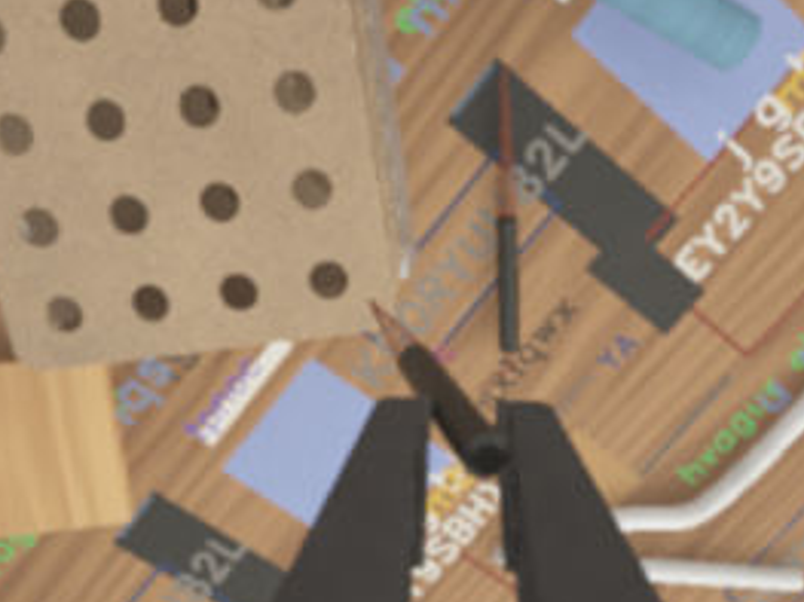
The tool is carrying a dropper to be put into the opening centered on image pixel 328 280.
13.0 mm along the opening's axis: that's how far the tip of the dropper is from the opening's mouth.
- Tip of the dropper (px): (371, 301)
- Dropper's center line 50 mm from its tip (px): (430, 381)
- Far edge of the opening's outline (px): (322, 299)
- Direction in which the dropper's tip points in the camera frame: [-0.21, -0.26, 0.94]
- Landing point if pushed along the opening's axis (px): (375, 283)

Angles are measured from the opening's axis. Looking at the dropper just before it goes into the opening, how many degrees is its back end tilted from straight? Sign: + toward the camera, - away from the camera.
+9°

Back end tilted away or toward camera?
toward

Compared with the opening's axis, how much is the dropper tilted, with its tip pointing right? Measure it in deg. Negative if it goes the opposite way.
-13

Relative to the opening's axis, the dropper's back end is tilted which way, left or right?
Right
